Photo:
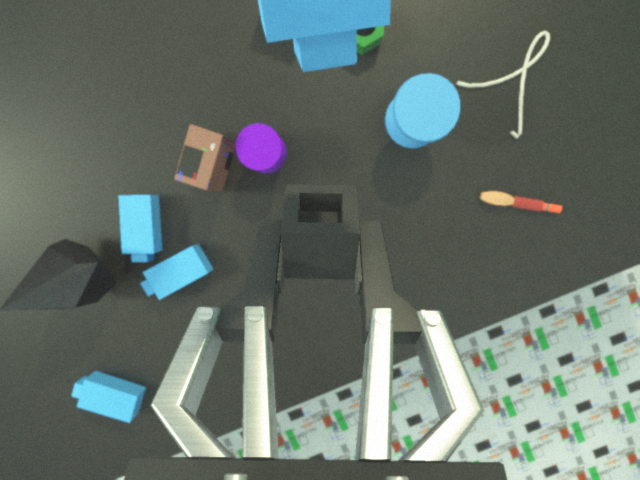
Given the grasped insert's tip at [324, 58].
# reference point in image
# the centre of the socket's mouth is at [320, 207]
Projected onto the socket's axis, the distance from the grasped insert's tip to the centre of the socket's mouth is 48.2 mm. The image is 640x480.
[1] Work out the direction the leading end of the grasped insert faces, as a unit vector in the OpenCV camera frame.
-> [0.08, 0.70, 0.71]
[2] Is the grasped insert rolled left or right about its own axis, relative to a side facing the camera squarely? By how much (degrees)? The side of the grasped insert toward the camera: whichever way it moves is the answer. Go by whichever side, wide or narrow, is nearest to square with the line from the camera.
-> 9.8 degrees right
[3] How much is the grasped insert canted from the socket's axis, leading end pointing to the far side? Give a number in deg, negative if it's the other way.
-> 0.1
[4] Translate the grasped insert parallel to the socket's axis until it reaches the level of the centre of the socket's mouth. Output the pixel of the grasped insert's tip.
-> [321, 203]
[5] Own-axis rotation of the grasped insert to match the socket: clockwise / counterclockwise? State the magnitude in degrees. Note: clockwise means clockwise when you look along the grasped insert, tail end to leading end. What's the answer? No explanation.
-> 11.4 degrees clockwise
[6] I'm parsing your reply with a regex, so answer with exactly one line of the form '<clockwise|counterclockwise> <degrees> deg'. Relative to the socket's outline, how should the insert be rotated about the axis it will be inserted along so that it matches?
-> clockwise 11.4 deg
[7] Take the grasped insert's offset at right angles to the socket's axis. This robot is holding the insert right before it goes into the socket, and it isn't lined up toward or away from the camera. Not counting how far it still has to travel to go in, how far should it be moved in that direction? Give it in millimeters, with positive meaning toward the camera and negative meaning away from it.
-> +2 mm
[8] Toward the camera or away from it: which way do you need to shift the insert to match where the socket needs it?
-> Toward
